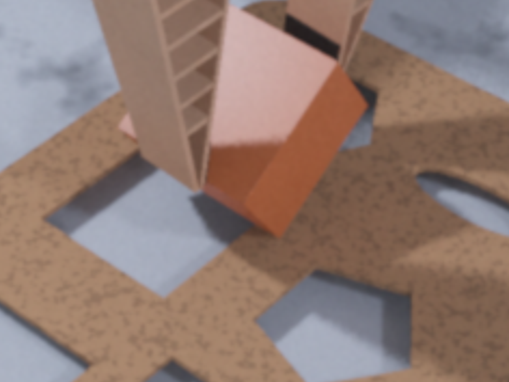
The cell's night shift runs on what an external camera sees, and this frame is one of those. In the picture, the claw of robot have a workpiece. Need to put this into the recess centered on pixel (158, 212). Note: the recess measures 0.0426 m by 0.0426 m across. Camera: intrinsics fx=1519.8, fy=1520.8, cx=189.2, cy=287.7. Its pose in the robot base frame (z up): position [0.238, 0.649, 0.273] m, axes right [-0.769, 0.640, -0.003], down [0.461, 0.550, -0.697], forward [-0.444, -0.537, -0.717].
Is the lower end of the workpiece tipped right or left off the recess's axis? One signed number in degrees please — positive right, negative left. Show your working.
Lower end at (262, 136)
20 mm back along its center line: (236, 108)
If it were straight, that would be at (264, 73)
The difference has a component of 28.1 px left
At about 4.08 px/mm, that's 28.1 / 4.08 = 6.9 mm
Its top leans asin(6.9 / 20) = 20° that way, so its lower end points right
Answer: 20
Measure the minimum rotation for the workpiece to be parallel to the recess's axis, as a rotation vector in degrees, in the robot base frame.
[7, -34, 0]
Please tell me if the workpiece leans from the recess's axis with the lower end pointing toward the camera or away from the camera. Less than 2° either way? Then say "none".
away
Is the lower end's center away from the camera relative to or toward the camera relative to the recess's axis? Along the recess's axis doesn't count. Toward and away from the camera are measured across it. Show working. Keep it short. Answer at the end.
Lower end at (262, 136), recess at (158, 212)
Gap along the axis ≈ 13.3 mm
Pushed straight in, it lands at (260, 175)
Its miss has a component of 38.4 px away from the camera
Scale that way ≈ 2.61 px/mm
Offset = 38.4 / 2.61 = 14.7 mm
Answer: away
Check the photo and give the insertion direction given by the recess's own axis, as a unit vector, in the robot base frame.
[0.00, 0.00, -1.00]
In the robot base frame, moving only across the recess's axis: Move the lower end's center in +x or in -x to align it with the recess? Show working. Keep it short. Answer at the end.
Move right ≈ -26.4 mm, along [-0.76, 0.65, 0.00]
Move away from the camera ≈ -14.8 mm, along [-0.65, -0.76, 0.00]
x: -26.4 × -0.76 + -14.8 × -0.65 = 29.7 mm
Answer: +x
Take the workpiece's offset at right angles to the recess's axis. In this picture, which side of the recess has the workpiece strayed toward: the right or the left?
It has strayed toward the right.
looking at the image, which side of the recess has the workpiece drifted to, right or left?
right
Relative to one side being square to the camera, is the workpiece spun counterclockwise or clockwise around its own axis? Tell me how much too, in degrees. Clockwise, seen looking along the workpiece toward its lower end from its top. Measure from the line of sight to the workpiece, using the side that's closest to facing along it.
16° counterclockwise
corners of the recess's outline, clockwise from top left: (40, 217), (153, 136), (275, 207), (163, 297)
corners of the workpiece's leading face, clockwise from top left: (245, 38), (367, 105), (279, 238), (160, 165)
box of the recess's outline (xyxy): [40, 136, 275, 297]
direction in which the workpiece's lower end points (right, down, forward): [0.35, 0.25, 0.90]
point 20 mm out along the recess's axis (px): (156, 153)
